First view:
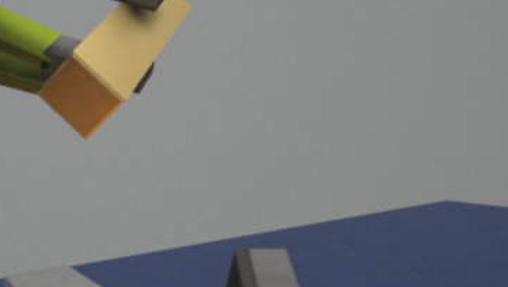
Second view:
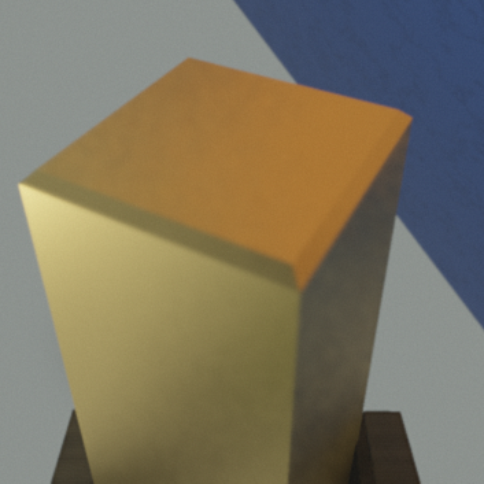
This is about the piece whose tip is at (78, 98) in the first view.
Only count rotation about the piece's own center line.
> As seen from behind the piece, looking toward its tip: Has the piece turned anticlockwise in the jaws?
yes

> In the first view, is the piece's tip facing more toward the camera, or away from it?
toward

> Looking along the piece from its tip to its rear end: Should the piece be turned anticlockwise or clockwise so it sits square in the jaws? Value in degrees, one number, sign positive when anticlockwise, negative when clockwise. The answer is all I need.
29

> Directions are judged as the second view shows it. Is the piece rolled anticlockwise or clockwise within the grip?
clockwise
